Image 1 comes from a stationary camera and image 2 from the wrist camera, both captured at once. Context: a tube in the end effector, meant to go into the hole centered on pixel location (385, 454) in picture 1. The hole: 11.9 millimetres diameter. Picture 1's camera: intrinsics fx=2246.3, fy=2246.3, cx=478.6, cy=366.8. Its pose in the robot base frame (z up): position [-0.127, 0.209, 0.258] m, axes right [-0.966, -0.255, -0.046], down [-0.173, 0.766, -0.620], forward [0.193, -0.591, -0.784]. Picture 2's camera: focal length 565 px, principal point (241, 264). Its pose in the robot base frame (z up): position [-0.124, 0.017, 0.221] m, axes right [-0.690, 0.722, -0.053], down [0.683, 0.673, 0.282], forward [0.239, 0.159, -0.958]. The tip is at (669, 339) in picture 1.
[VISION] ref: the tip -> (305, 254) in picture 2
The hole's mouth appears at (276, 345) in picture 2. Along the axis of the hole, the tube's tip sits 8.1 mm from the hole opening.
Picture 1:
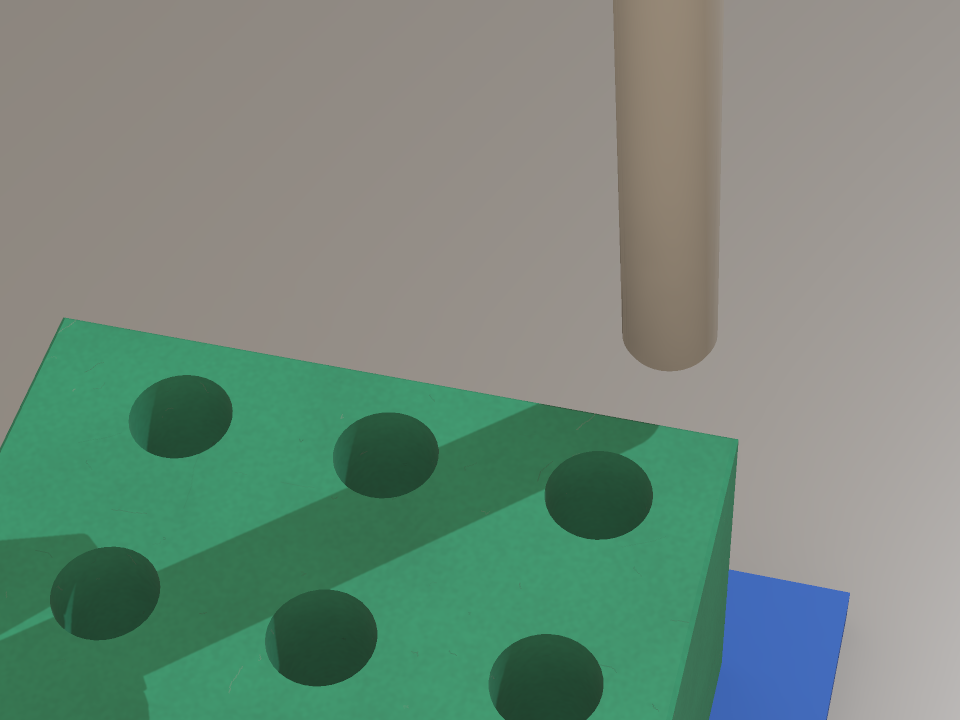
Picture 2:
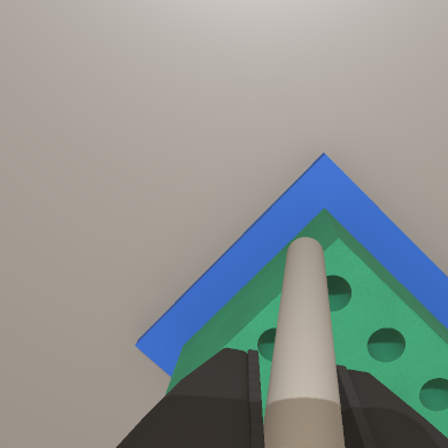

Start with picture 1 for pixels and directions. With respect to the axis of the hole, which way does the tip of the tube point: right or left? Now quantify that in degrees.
1° right
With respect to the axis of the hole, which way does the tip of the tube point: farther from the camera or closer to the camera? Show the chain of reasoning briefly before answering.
If it were straight, the tube would be seen about 39° from end-on
It's seen about 42° from end-on
Its tail end leans 42 - 39 = 3° farther from the camera, so its tip points closer to the camera
So: Closer
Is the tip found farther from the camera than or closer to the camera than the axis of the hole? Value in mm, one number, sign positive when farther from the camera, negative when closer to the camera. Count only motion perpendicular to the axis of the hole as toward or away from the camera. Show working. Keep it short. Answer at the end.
Picture 1: tip at (669, 339), hole at (385, 454)
Picture 2: tip at (305, 254), hole at (276, 345)
Let g be the gap along the axis, d the offset away from picture 1's camera, and s the offset to the right in picture 1
s ≈ 32.2 mm
In picture 1 it looks 8.5 mm out along the axis: 0.59 g + 0.8 d - 0.09 s = 8.5
In picture 2 it looks -25.8 mm out along the axis: 0.42 g - 0.45 d - 0.79 s = -25.8
Solving: g = 8.0 mm, d = 8.3 mm
So: 8.3
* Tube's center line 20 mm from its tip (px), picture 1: (669, 210)
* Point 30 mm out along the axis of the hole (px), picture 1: (362, 280)
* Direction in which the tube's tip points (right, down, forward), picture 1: [0.07, 0.66, 0.75]
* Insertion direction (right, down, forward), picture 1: [0.05, 0.62, 0.78]
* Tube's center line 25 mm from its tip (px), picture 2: (304, 280)
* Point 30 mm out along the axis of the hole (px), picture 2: (276, 392)
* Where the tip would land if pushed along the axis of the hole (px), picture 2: (303, 247)
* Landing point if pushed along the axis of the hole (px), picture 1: (668, 384)
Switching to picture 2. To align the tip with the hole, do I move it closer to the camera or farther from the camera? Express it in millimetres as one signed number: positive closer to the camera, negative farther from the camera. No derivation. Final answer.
-31.3
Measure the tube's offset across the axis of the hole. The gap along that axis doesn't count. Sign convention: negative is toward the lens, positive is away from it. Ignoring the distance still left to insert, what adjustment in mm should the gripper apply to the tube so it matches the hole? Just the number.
31.3
